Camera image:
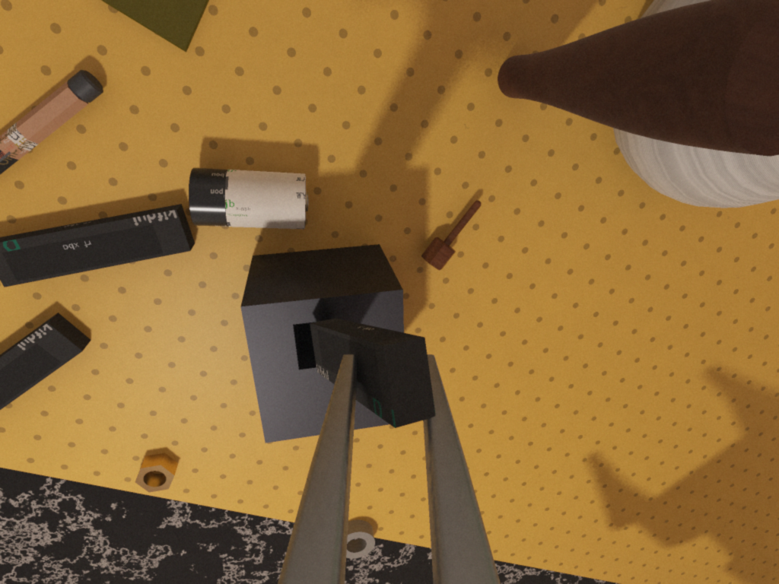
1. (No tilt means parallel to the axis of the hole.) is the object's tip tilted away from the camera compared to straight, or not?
yes
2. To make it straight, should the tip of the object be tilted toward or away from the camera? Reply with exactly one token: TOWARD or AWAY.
TOWARD
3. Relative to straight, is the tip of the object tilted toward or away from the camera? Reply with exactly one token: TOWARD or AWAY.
AWAY
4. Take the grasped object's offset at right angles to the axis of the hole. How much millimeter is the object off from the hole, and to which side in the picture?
6.3 mm to the right
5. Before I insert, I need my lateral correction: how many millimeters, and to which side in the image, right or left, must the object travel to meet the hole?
6.3 mm, left
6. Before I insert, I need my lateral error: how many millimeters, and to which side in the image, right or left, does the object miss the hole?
6.3 mm, right
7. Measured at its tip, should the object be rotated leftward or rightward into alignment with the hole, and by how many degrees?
Rightward, 12°
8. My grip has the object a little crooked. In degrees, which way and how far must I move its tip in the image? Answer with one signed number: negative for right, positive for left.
-12°
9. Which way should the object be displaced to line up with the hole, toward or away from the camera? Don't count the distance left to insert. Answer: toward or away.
away
